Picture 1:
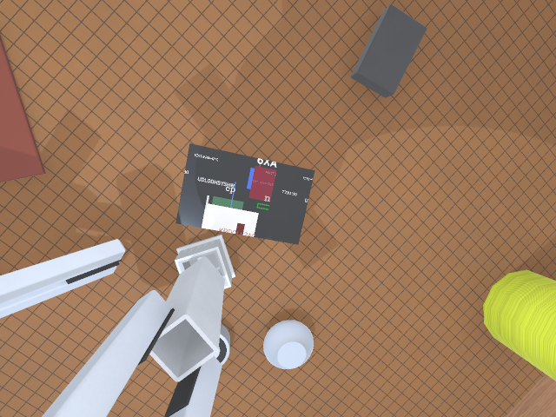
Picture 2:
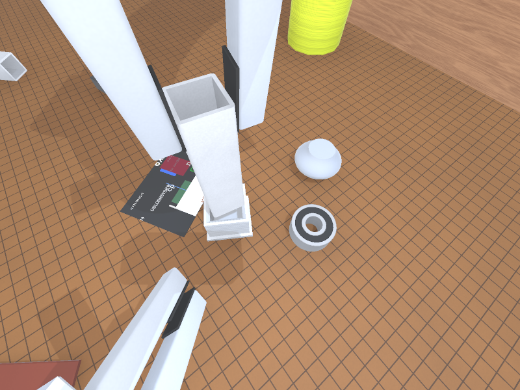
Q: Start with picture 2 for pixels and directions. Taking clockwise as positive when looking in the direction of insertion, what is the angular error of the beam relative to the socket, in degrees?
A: -20°

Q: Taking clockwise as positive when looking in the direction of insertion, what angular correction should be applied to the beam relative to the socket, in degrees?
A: 20°
